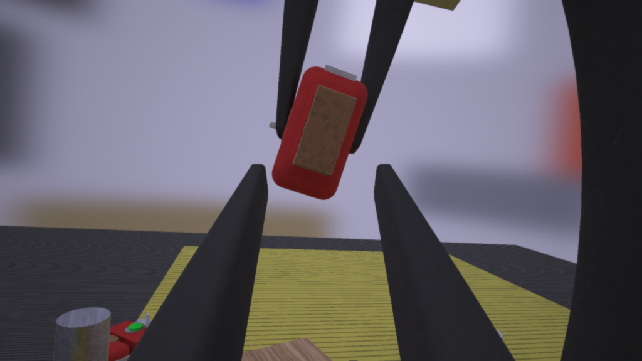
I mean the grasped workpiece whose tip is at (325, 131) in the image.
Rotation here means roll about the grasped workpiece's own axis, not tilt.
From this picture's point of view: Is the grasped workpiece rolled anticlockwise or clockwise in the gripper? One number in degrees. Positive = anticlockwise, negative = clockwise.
-5.9

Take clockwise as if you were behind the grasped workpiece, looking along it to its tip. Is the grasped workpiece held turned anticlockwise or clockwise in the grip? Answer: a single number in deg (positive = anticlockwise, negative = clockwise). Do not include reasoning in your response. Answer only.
+5.9
